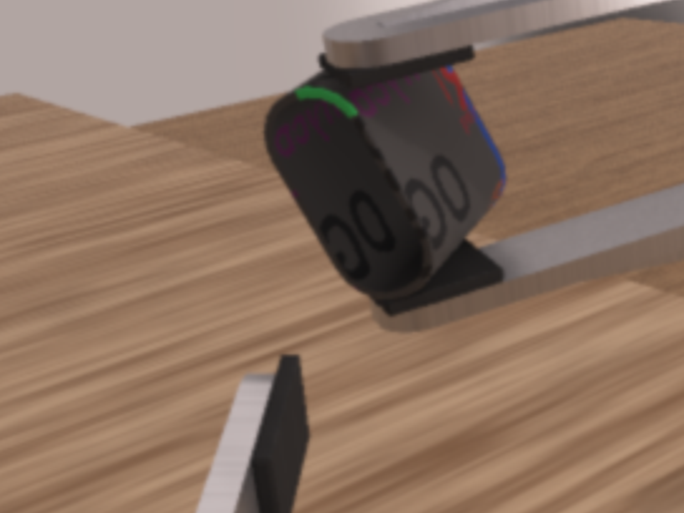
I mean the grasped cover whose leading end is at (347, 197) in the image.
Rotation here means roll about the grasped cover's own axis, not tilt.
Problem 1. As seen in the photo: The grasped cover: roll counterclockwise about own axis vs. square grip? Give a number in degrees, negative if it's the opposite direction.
23
